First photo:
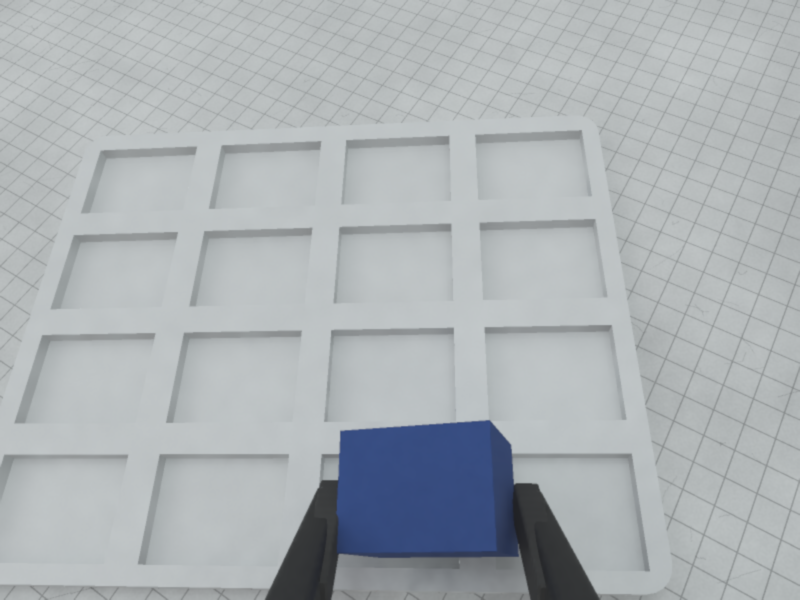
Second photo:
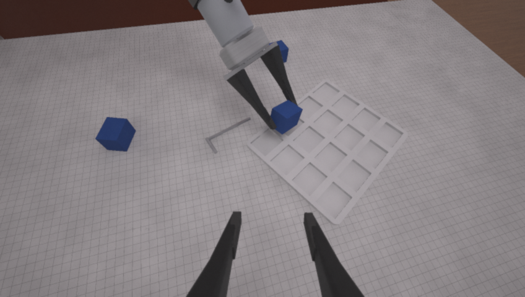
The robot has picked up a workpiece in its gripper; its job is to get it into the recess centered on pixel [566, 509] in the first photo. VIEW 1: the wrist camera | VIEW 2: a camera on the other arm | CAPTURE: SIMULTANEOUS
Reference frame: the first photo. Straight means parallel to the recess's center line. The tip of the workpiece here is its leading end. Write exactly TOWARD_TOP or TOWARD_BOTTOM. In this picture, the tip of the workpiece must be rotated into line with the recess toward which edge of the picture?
TOWARD_BOTTOM

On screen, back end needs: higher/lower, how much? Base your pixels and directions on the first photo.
Higher, 4°

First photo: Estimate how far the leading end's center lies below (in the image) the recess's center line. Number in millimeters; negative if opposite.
-0.5

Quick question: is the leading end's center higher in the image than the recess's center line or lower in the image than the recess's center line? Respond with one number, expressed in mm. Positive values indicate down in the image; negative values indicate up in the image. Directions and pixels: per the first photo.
-0.5

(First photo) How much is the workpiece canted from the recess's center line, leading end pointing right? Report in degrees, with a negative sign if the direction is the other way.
14

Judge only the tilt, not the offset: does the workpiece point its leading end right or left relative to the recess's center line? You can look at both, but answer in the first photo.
right

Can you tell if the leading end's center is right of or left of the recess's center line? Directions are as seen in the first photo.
left
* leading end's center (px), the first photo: [446, 501]
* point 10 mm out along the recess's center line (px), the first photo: [571, 502]
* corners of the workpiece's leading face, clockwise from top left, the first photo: [382, 452], [511, 444], [519, 557], [380, 557]
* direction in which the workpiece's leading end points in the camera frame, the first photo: [0.32, 0.39, 0.87]
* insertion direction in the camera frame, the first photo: [0.08, 0.47, 0.88]
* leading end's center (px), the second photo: [282, 124]
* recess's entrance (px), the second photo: [267, 141]
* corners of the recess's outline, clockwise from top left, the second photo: [250, 142], [268, 127], [283, 140], [265, 156]
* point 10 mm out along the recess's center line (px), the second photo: [267, 138]
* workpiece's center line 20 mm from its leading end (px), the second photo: [285, 114]
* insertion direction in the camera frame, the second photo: [-0.06, 0.50, 0.86]
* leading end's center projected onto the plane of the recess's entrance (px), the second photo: [281, 129]
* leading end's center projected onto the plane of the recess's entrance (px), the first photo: [446, 509]
